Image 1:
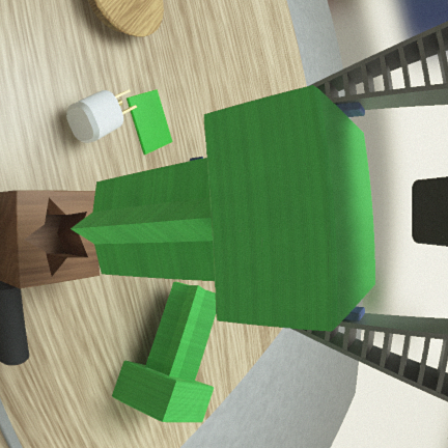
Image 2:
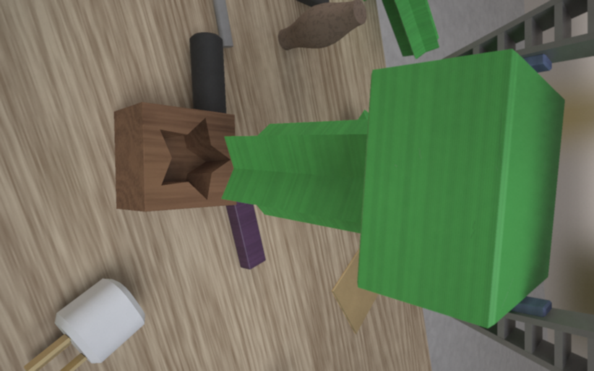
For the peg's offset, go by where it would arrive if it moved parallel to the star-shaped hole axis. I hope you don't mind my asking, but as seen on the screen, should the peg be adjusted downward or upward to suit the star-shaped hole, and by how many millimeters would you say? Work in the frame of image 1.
Downward, 6.6 mm
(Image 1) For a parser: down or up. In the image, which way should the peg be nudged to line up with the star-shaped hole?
down
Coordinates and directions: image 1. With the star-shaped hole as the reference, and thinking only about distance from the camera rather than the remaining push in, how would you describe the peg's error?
Closer to the camera than the target
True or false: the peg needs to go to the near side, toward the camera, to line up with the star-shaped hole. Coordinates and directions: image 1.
False
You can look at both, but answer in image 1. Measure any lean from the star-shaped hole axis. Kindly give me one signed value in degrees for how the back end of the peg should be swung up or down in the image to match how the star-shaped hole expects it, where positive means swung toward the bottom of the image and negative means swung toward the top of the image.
+4.5°
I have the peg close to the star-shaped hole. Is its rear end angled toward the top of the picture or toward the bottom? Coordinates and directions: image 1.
Top
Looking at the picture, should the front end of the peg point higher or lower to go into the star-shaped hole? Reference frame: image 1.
higher
